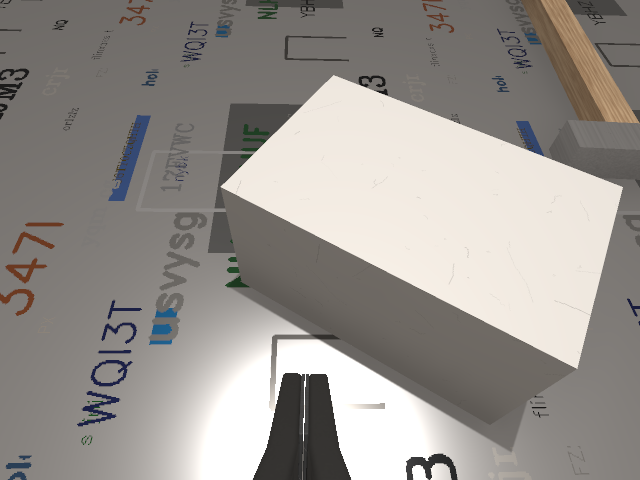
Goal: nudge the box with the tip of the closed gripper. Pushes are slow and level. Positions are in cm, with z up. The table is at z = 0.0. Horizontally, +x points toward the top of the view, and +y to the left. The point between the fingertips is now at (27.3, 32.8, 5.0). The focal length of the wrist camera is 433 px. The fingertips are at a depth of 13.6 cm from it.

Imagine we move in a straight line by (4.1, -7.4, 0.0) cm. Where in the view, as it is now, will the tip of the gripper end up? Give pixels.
(506, 289)

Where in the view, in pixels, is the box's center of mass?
(407, 240)

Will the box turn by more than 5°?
Yes

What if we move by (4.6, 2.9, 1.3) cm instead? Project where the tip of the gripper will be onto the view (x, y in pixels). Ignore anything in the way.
(224, 253)
